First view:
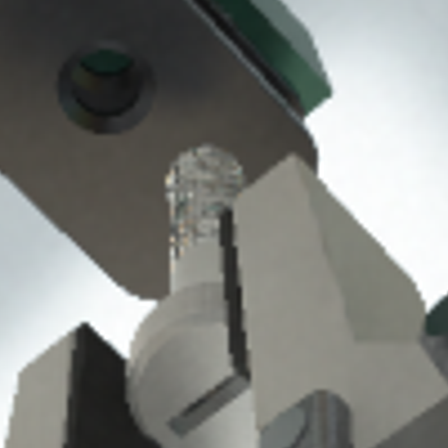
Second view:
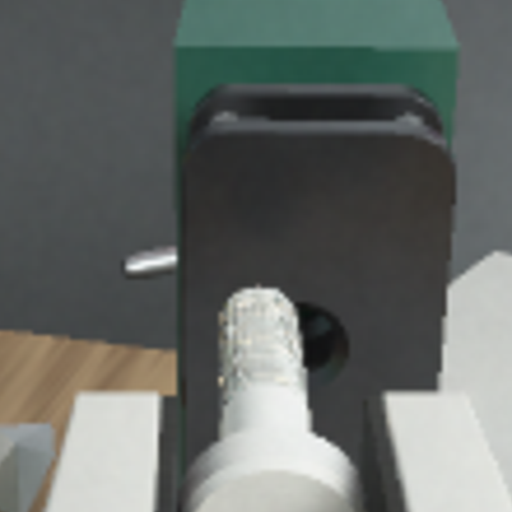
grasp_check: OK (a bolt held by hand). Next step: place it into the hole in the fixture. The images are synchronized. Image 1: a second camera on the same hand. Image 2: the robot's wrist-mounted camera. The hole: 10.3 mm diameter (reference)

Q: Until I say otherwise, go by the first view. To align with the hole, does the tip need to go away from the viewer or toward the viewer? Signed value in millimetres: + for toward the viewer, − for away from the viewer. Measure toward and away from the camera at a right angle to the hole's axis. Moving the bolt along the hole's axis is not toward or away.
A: 7
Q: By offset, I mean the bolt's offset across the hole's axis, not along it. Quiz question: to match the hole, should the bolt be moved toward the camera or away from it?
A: Toward it
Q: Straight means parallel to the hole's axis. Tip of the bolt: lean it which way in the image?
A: Left
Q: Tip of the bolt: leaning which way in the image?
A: Right
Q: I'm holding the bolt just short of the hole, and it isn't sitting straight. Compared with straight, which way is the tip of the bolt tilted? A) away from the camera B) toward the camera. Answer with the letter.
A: B
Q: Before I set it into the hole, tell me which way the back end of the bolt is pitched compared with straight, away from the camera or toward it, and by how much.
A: Away from the camera by 2°
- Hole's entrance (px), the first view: (106, 88)
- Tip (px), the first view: (205, 178)
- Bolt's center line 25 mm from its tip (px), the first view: (211, 268)
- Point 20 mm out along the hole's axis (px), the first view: (106, 140)
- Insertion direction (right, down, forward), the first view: [-0.03, -0.46, 0.89]
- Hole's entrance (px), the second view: (299, 348)
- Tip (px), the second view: (258, 321)
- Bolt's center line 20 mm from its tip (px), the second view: (263, 393)
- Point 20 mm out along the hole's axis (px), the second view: (301, 414)
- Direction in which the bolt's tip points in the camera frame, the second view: [0.00, -0.48, 0.87]
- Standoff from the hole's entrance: 19 mm
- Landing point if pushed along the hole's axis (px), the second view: (260, 262)
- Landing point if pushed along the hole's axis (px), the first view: (197, 126)
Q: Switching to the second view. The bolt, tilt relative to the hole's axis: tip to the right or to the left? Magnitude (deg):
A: 2 deg left
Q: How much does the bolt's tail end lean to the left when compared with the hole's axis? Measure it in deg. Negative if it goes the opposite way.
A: -2
